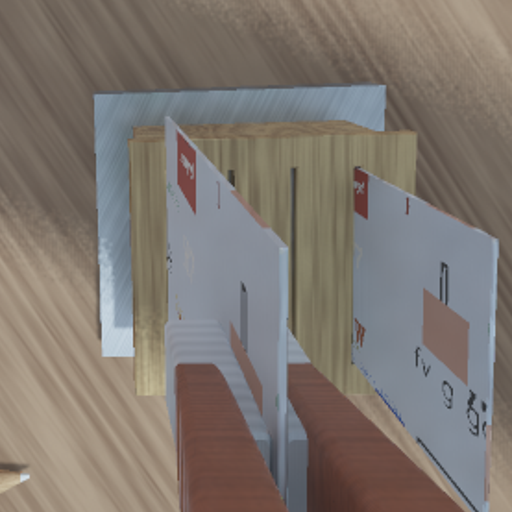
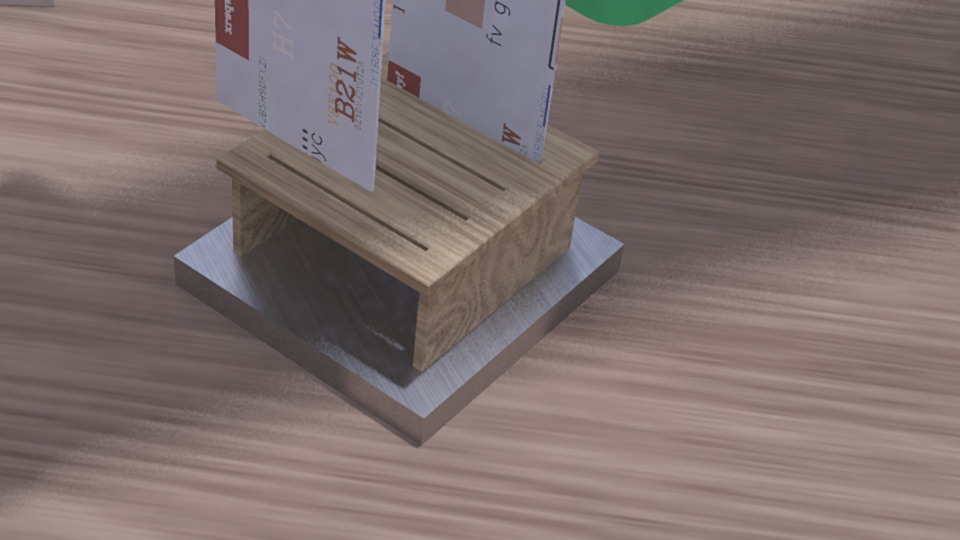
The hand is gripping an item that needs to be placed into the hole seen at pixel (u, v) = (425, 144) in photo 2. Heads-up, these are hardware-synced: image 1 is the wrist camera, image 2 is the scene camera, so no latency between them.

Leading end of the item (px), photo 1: [168, 222]
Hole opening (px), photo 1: [294, 268]
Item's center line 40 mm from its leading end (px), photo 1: [198, 296]
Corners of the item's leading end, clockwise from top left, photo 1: [165, 121], [169, 121], [171, 320], [168, 320]
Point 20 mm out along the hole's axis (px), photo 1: [324, 304]
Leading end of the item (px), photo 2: [293, 144]
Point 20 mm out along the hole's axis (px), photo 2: [430, 84]
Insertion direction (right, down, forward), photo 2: [-0.09, 0.74, 0.67]
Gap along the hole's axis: 9.8 mm
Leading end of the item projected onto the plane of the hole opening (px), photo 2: [293, 174]
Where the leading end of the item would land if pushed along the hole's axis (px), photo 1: [163, 210]
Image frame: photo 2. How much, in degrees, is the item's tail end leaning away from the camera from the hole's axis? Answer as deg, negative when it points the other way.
0
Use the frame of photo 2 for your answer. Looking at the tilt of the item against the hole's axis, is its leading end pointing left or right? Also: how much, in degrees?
0°
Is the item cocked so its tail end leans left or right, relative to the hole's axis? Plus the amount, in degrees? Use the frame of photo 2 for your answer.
0°
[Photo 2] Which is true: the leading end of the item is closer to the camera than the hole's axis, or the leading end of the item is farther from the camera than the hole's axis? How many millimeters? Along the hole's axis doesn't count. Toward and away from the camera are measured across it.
Closer, 16.1 mm
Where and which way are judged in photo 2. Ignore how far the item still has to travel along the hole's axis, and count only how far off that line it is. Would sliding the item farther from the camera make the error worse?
No
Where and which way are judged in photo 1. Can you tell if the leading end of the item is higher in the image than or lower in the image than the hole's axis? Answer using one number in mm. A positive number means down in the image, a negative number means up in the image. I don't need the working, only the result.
-15.4
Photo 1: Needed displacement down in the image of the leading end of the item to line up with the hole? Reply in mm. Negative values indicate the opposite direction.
15.4
